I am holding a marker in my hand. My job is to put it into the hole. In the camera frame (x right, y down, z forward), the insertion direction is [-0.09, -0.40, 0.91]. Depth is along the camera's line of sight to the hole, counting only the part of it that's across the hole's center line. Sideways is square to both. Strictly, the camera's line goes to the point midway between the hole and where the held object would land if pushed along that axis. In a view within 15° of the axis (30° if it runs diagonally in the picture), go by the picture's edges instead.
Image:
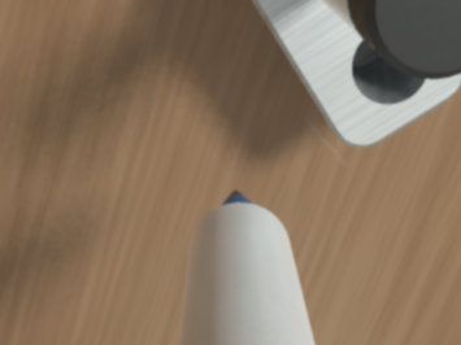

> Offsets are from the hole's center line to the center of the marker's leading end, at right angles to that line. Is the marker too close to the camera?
No.
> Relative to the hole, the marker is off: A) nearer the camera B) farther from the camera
B
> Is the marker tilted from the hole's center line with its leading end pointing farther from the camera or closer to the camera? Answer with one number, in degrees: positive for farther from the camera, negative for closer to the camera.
+5
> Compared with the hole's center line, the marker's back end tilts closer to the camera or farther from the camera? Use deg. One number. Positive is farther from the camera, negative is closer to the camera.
-5
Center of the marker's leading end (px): [235, 194]
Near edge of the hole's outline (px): [374, 30]
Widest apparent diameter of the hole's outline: 82 px
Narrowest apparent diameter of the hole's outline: 75 px
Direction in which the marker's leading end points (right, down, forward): [-0.06, -0.32, 0.95]
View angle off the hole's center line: 18 degrees
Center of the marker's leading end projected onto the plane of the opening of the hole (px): [231, 164]
